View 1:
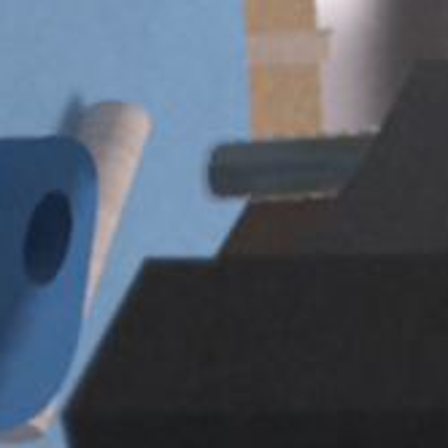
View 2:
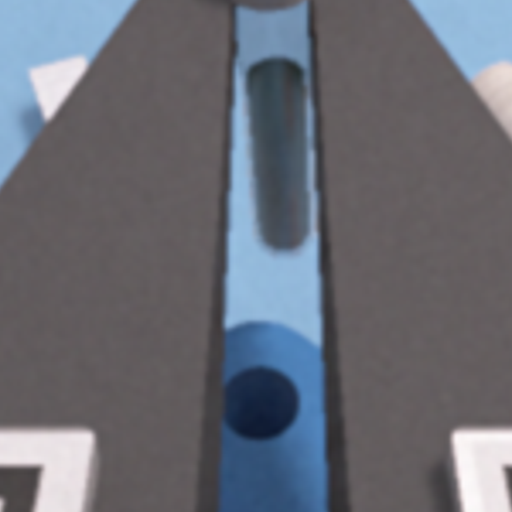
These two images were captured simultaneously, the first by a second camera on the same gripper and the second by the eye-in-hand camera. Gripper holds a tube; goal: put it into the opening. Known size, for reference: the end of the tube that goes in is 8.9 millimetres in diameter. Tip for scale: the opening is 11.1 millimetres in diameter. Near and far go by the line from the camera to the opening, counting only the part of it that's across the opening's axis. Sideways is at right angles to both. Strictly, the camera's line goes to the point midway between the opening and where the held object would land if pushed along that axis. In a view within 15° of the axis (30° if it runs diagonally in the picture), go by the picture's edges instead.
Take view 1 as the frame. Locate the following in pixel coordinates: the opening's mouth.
[49, 237]
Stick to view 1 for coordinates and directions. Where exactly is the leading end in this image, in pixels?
[210, 170]
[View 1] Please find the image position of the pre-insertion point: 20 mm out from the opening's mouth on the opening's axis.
[212, 232]
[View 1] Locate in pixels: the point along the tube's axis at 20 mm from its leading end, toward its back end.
[348, 162]
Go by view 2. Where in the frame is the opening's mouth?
[260, 402]
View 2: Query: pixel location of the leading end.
[284, 236]
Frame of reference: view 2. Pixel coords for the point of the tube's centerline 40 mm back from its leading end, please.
[271, 10]
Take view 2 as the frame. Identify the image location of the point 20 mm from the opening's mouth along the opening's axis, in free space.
[256, 313]
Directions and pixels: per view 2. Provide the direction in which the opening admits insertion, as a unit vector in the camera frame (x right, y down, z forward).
[0.02, 0.80, 0.60]
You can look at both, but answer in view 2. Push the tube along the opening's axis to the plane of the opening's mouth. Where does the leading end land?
[285, 296]
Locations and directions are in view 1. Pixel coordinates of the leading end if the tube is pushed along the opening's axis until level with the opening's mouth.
[114, 174]
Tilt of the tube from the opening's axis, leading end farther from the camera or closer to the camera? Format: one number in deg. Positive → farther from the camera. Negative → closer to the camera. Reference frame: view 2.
-1
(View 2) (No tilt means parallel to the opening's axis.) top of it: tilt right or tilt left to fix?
right
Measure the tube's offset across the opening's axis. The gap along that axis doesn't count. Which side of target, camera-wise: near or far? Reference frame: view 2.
Far.
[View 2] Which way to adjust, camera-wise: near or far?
Near.
